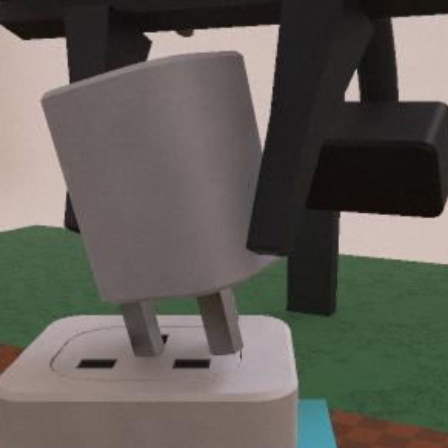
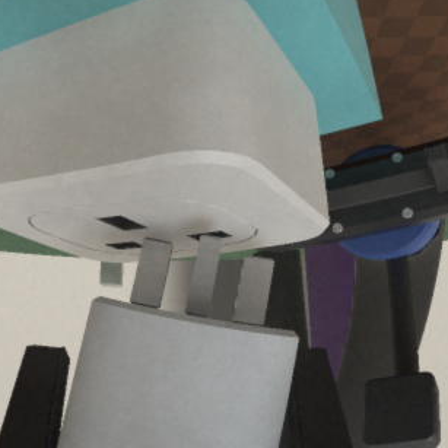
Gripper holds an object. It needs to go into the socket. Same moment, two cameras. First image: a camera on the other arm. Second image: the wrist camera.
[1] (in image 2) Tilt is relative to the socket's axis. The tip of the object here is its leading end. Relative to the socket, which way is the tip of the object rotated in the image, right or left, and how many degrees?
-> Right, 11 degrees
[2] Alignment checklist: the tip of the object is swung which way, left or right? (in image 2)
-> right
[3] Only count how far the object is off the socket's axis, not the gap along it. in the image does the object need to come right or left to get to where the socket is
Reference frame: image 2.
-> left
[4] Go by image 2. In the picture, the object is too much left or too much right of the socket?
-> Too much right
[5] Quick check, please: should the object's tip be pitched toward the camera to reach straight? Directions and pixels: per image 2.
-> No
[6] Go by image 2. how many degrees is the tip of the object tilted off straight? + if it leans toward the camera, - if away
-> +6°
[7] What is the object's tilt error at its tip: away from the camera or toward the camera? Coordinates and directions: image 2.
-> The tip is off by 6° toward the camera.
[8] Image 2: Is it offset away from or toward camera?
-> Toward
